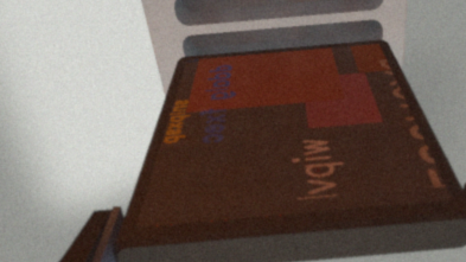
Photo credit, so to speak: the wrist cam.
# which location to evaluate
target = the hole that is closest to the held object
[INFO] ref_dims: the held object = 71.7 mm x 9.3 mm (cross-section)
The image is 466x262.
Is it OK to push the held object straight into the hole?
Yes. It's lined up and straight, so slide it straight in.

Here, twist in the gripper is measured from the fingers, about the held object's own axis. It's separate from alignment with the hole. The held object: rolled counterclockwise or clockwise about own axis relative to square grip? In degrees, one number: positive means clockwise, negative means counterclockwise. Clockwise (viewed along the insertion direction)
-1
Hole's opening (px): (283, 41)
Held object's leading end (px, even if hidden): (283, 60)
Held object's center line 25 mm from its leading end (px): (285, 91)
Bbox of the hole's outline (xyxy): [182, 20, 382, 62]
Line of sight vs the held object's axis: 20°
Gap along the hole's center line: 18 mm
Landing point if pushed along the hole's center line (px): (282, 42)
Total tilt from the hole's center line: 0°
